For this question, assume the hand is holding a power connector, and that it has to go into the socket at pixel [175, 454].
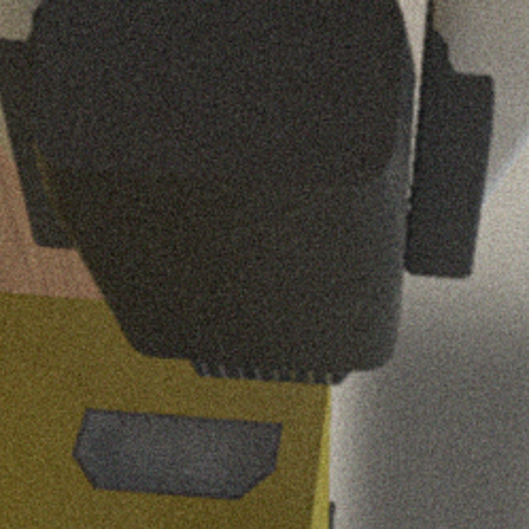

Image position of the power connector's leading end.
(273, 330)

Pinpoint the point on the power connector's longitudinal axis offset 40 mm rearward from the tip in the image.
(223, 103)

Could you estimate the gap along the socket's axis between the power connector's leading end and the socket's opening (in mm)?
14.8 mm

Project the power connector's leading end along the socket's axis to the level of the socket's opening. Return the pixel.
(276, 431)

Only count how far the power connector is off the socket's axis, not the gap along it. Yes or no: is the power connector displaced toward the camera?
No

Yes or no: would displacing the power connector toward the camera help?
Yes

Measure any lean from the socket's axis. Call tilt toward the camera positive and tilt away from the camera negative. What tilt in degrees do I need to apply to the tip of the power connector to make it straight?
+30°

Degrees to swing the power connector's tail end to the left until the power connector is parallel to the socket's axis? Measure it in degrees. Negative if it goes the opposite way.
-7

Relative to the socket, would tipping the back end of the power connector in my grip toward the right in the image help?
Yes

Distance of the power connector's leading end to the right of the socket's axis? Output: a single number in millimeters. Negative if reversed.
13.1

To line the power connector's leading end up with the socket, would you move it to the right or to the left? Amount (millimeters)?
left, 13.1 mm

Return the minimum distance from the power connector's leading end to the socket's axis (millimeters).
13.5 mm
